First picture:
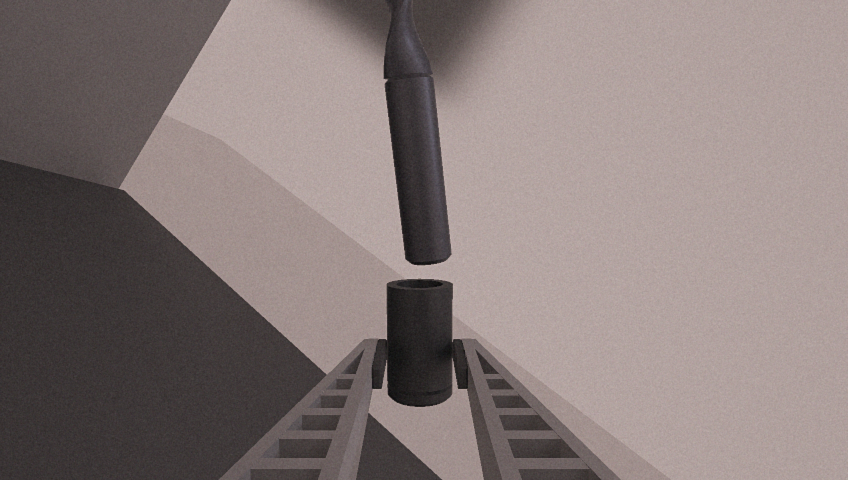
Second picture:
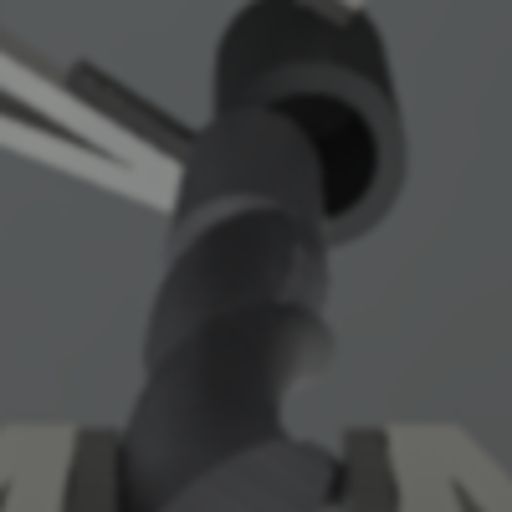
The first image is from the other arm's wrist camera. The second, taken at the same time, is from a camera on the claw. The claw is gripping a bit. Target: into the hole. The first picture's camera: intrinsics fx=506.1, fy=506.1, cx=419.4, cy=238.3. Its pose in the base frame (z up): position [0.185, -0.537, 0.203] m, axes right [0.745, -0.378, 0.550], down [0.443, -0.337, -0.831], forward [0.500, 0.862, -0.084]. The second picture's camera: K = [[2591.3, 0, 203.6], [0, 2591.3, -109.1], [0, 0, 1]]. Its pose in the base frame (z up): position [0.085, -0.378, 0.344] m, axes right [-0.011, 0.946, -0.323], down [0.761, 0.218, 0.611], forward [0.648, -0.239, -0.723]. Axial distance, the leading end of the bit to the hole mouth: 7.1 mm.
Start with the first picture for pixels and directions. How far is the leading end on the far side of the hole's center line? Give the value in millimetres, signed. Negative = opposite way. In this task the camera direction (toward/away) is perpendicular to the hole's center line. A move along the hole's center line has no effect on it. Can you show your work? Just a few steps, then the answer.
The first picture: leading end at (429, 260), hole at (419, 283)
The second picture: leading end at (250, 173), hole at (310, 157)
Let g be the gap along the axis, d the offset away from the first picture's camera, and s the offset to the right in the first picture
s ≈ 2.5 mm
In the first picture it looks 6.1 mm out along the axis: 0.99 g + 0.17 d = 6.1
In the second picture it looks -5.5 mm across the axis (right is positive): 0.77 d - 0.64 s = -5.5
Solving: g = 7.0 mm, d = -5.1 mm
So: -5.1
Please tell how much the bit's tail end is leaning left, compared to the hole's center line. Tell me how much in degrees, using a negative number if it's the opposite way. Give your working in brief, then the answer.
Leading end at (429, 260)
50 mm back along its center line: (407, 65)
If it were straight, that would be at (428, 68)
The difference has a component of 21.5 px left
At about 3.94 px/mm, that's 21.5 / 3.94 = 5.5 mm
Its tail end leans asin(5.5 / 50) = 6° that way, so its leading end points right
So: 6
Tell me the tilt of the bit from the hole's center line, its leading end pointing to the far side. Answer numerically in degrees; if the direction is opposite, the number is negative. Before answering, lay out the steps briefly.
If it were straight, the bit would be seen about 83° from end-on
It's seen about 78° from end-on
Its tail end leans 83 - 78 = 5° to the near side, so its leading end points to the far side
So: 5
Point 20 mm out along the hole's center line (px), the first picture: (419, 211)
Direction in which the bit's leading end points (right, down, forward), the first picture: [0.11, 0.98, 0.17]
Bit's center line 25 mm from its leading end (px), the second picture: (247, 225)
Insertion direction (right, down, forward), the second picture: [0.01, -0.20, 0.98]
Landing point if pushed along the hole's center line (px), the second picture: (250, 150)
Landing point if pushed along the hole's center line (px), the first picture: (429, 287)
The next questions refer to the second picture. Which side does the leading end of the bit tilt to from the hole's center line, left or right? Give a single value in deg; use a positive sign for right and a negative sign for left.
1
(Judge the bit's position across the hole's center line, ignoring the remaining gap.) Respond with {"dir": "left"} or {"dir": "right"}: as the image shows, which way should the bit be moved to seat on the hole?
{"dir": "right"}
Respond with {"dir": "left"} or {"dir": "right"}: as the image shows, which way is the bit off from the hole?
{"dir": "left"}
